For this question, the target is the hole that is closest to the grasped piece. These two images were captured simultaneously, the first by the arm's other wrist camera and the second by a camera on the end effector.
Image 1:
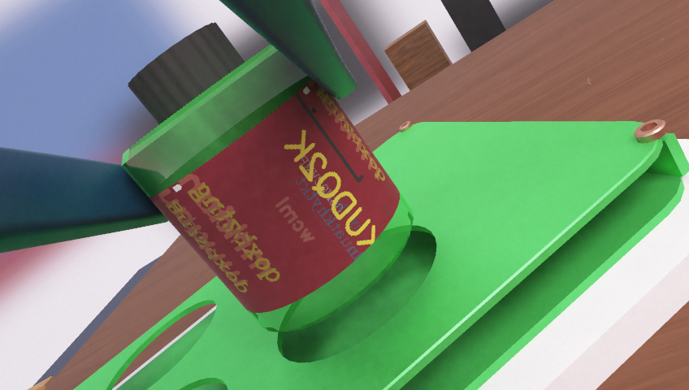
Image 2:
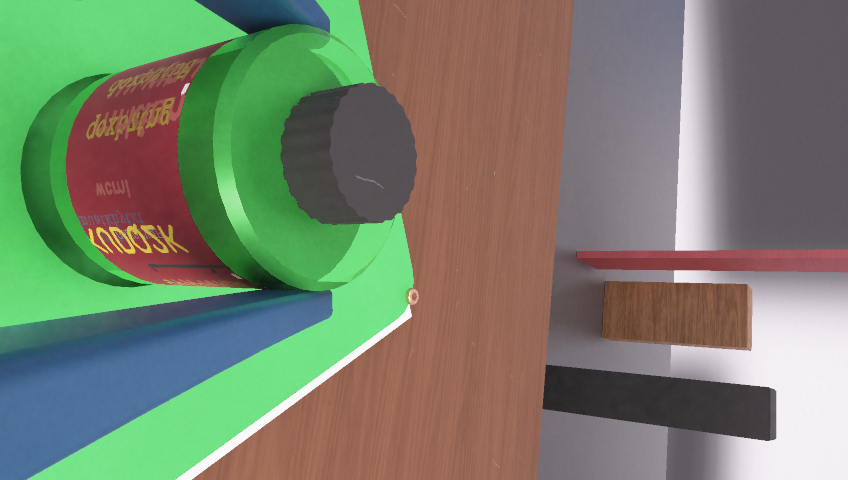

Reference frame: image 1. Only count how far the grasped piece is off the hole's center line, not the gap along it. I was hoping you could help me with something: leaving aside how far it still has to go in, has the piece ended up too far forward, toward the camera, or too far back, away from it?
back

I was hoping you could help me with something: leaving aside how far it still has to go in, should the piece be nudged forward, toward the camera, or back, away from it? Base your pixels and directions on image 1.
forward
